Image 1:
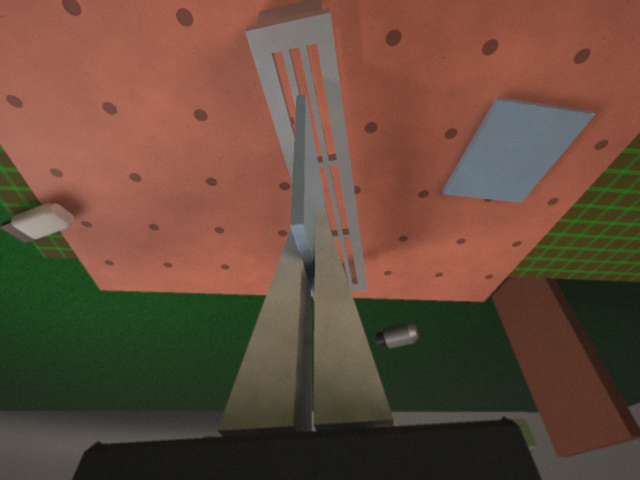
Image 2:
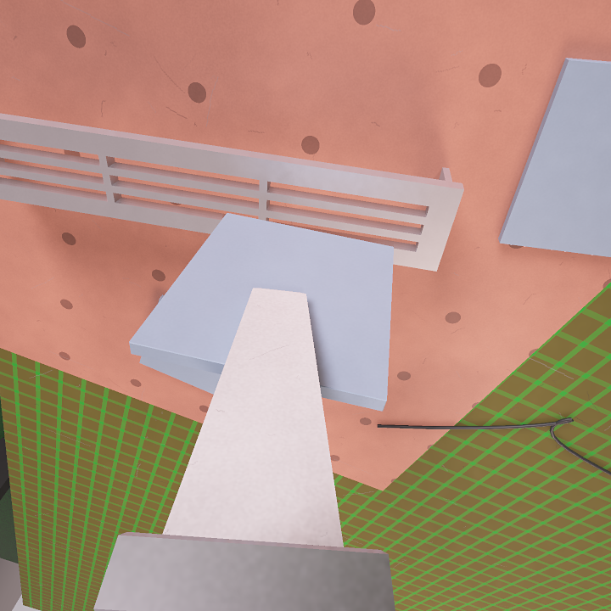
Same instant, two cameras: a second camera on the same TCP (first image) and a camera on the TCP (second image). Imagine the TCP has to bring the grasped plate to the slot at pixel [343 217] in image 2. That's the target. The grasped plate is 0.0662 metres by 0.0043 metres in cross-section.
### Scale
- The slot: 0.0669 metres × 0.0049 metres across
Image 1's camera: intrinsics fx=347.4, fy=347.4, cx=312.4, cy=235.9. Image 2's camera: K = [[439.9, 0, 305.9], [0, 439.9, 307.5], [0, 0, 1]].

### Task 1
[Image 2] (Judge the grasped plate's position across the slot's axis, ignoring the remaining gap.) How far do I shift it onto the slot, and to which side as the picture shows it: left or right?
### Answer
11.9 mm to the right
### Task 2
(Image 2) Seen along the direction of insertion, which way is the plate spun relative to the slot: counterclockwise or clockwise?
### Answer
It's spun clockwise.
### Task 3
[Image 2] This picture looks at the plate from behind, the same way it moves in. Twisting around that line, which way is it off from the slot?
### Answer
Clockwise.
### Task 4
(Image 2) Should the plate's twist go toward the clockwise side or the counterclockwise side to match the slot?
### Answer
counterclockwise
